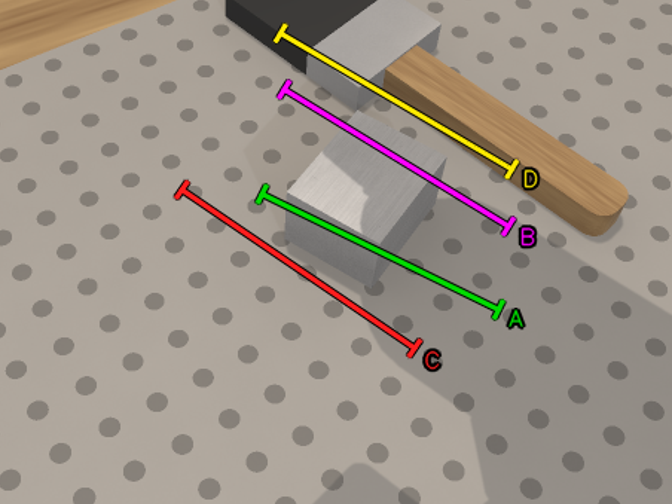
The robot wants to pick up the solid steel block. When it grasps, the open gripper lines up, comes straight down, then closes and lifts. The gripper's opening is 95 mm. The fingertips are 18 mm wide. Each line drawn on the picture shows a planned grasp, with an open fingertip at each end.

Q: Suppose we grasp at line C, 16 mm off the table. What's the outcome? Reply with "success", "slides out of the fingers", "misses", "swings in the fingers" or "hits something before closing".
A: misses
